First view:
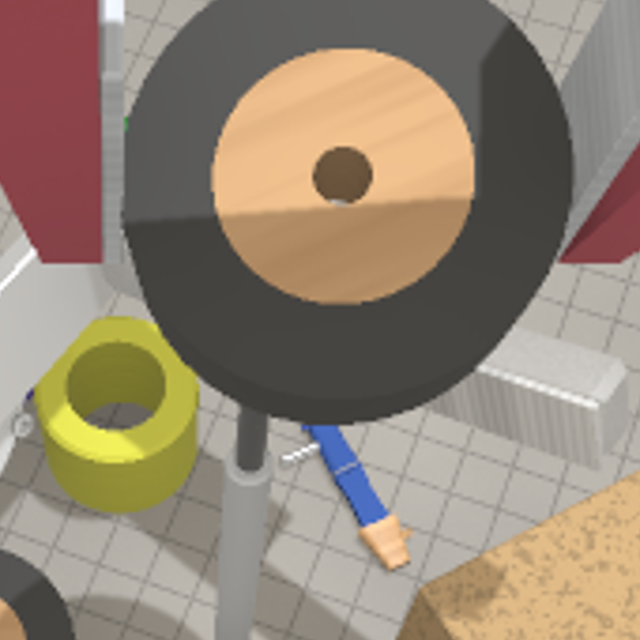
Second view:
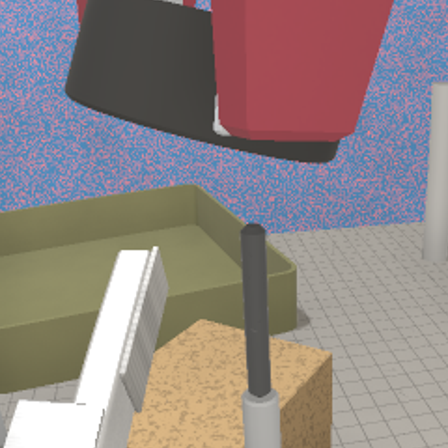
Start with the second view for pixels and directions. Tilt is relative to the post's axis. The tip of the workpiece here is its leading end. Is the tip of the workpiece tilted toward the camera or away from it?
toward

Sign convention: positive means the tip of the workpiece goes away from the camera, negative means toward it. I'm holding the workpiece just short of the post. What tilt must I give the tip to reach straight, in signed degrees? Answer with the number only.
6

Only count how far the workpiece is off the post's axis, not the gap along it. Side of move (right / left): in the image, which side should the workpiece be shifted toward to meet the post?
Right

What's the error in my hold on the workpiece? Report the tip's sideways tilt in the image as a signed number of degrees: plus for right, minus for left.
-17°

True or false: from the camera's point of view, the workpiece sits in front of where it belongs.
False

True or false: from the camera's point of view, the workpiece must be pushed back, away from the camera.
False
